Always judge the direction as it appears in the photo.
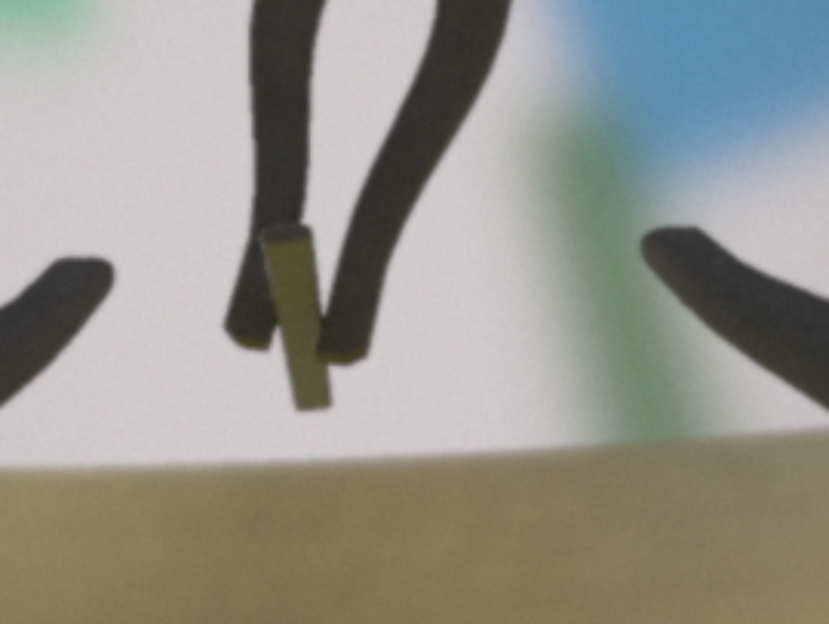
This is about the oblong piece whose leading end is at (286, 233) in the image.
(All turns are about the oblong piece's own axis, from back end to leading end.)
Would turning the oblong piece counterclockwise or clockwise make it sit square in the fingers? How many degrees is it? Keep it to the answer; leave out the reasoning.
Clockwise, 18 deg
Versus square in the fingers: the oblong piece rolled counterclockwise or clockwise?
Counterclockwise
